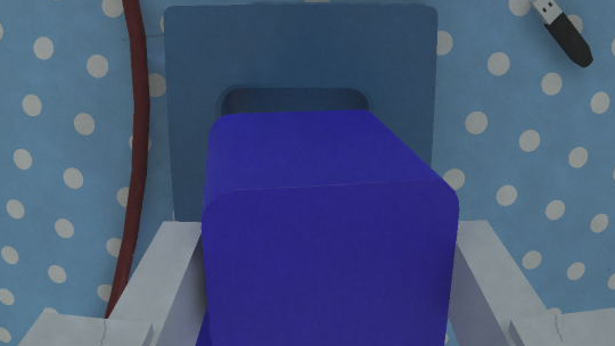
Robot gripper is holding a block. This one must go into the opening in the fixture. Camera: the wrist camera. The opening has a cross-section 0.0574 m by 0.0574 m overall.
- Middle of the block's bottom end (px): (296, 194)
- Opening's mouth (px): (295, 161)
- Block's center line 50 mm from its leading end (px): (321, 265)
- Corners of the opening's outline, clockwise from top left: (219, 88), (370, 89), (366, 227), (225, 226)
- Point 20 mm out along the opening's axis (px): (293, 178)
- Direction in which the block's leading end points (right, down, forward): [-0.15, -0.21, 0.97]
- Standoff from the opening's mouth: 36.1 mm
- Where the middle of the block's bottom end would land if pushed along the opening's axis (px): (299, 160)

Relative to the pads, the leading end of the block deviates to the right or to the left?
Left

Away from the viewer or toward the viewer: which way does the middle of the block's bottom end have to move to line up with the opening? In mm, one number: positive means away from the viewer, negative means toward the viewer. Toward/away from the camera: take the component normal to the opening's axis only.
0.4

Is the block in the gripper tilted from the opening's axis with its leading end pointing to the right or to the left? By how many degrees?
Left, 8 degrees

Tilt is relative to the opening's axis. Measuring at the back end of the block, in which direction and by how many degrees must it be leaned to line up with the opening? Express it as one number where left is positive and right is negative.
+8°
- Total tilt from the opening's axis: 8 degrees
